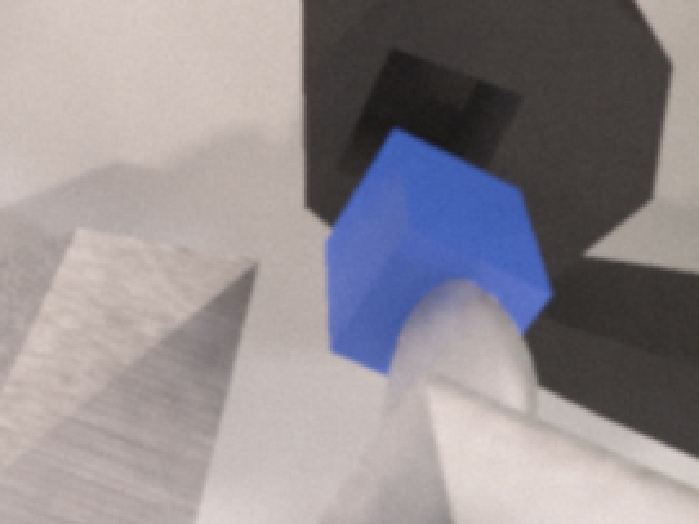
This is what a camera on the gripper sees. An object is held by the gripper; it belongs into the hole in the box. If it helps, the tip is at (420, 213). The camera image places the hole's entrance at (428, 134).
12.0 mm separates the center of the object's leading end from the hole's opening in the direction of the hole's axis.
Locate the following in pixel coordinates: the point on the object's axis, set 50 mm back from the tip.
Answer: (467, 493)
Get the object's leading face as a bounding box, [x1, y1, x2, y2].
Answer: [329, 130, 513, 289]
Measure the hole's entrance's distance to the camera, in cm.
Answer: 16.2 cm
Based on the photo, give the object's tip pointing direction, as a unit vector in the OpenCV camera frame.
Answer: [0.00, -0.55, 0.83]
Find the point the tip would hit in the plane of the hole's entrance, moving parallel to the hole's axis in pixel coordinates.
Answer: (412, 164)
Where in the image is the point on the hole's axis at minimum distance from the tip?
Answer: (436, 181)
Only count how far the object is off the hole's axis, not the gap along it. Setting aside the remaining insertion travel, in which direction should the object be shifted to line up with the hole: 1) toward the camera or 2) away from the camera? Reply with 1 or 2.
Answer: 1
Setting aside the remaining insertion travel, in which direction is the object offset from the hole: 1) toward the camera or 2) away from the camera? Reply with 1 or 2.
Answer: 2
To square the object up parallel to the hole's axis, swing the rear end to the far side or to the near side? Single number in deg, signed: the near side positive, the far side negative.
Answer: -1
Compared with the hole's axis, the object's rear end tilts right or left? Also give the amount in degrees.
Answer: 0°
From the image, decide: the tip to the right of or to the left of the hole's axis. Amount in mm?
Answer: left, 2.5 mm
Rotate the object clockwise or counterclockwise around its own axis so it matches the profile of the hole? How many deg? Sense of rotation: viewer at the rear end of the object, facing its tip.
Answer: counterclockwise, 7°
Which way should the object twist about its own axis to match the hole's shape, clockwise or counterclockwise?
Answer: counterclockwise
